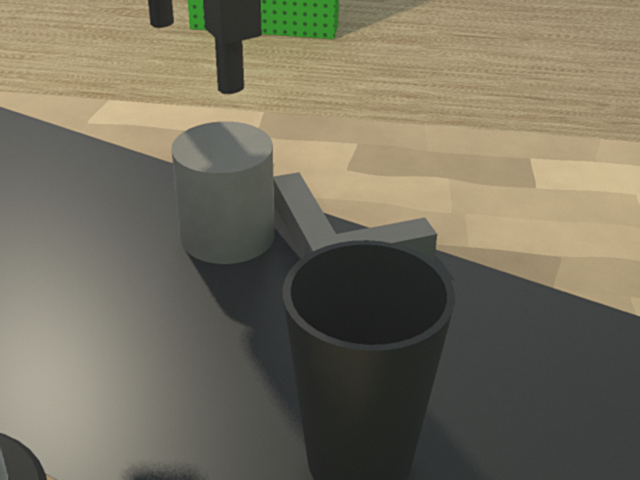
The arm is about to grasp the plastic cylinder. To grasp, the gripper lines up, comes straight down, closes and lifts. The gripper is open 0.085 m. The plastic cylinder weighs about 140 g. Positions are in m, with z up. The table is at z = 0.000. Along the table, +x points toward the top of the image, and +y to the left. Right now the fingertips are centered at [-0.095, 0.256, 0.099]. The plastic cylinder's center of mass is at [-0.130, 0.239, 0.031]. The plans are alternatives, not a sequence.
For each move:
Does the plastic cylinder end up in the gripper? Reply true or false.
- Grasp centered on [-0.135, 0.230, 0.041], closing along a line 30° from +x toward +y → true
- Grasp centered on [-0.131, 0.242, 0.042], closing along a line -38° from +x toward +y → true
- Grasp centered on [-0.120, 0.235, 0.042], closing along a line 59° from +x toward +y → true
